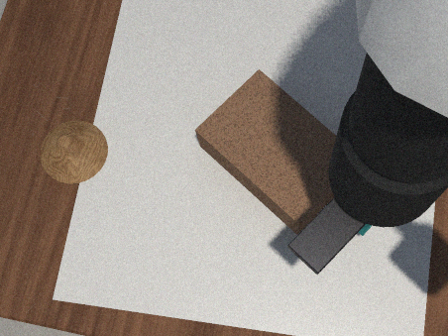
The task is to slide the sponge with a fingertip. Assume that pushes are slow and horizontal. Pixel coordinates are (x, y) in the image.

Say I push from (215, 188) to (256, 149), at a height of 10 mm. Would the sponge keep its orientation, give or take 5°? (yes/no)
no
